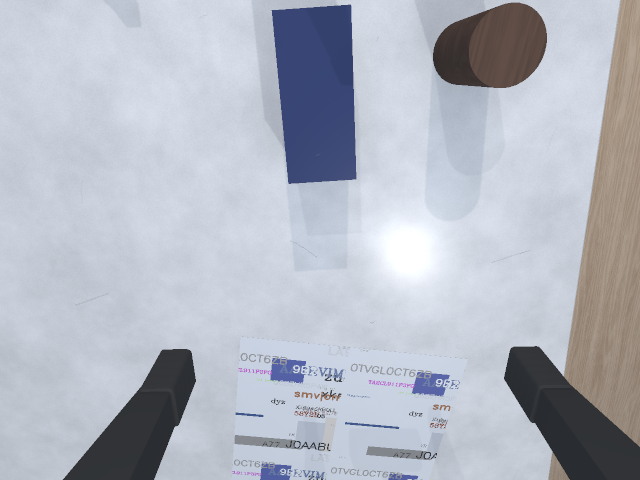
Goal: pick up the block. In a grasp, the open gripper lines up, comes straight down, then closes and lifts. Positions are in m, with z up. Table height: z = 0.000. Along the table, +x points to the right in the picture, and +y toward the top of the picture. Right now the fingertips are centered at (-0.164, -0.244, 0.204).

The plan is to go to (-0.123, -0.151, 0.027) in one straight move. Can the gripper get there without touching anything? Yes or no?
No
